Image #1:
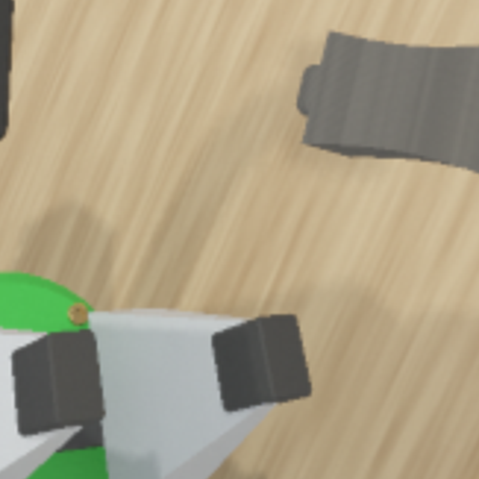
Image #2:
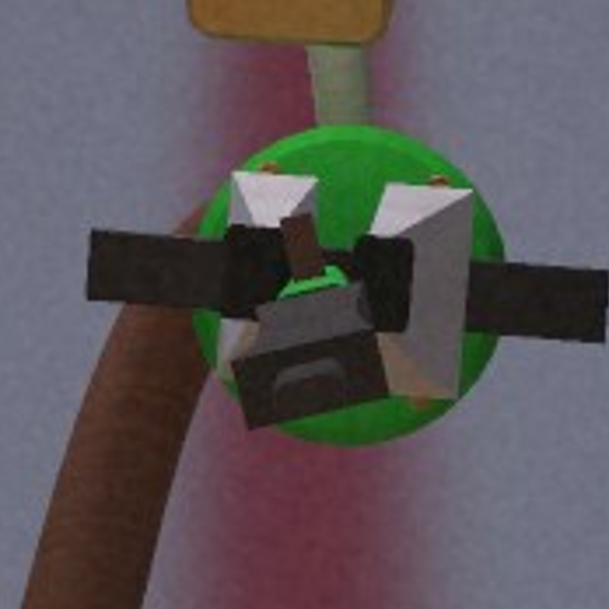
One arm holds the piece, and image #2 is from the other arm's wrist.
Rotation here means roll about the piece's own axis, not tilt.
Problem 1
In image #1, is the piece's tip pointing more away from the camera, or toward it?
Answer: Away

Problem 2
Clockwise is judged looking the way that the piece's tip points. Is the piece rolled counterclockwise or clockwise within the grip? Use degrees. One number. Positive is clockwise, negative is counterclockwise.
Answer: 18

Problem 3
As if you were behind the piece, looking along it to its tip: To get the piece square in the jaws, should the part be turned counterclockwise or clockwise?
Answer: Counterclockwise
